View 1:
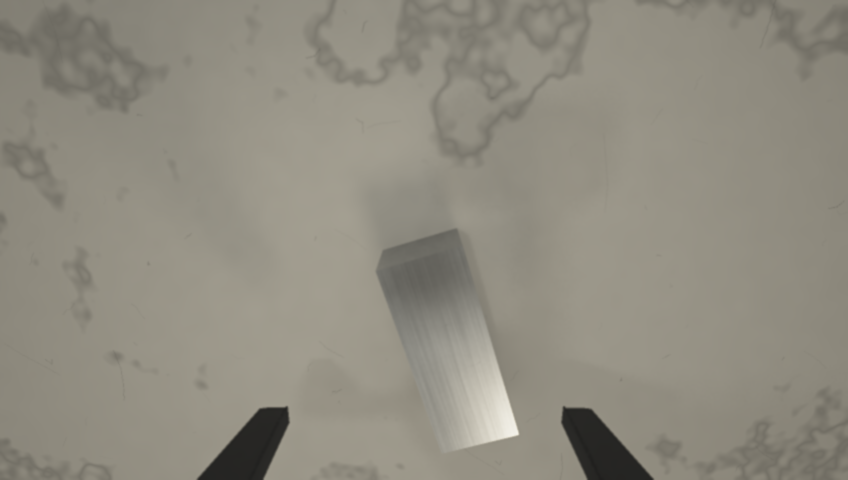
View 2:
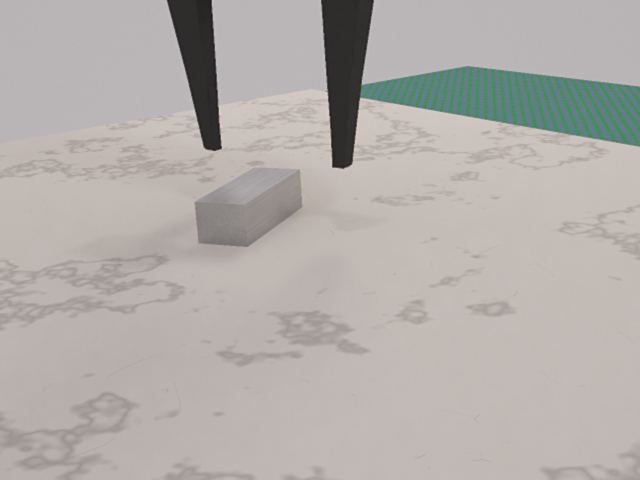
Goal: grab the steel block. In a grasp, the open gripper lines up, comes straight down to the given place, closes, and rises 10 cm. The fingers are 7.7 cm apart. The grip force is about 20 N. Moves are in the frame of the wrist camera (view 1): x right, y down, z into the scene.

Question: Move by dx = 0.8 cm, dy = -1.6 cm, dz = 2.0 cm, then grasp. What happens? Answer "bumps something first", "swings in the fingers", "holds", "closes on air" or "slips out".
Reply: holds

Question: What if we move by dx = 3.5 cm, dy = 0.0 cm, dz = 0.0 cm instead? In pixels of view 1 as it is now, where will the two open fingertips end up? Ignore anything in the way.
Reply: [412, 414] and [686, 415]

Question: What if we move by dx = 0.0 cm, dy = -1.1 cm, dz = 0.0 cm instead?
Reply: [289, 375] and [561, 376]

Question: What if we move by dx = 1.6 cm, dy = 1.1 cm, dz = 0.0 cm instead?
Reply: [345, 454] and [617, 454]

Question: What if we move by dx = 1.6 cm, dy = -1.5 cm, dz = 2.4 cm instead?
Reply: [358, 340] and [583, 340]

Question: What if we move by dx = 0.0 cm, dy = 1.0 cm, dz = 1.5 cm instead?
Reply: [304, 425] and [545, 425]

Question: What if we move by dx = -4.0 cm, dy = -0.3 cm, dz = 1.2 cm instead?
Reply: [173, 388] and [418, 388]

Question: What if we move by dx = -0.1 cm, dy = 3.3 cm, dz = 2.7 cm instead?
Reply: [310, 474] and [530, 474]
